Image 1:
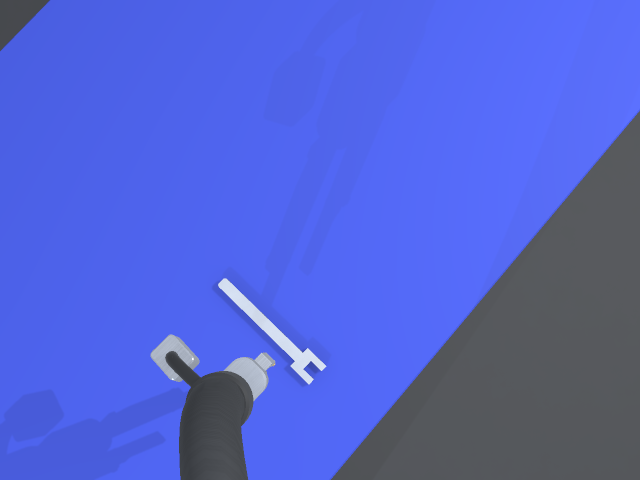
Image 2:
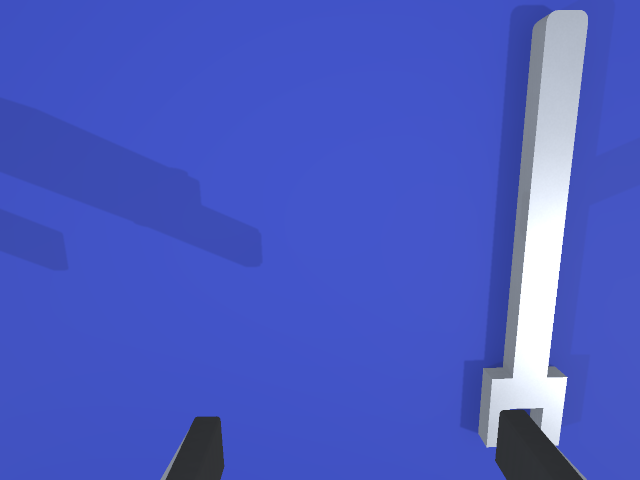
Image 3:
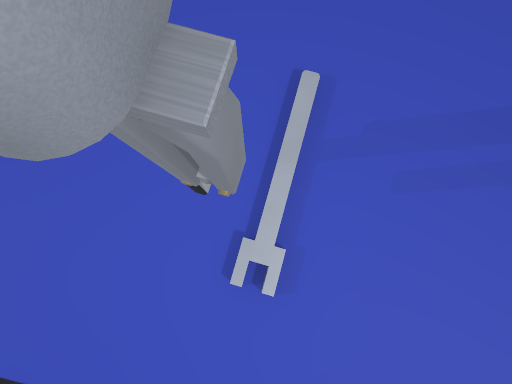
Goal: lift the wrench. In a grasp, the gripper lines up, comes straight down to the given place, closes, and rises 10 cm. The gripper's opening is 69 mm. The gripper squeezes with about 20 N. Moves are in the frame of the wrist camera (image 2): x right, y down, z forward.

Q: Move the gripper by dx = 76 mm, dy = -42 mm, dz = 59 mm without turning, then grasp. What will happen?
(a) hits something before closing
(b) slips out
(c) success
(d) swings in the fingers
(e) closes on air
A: c
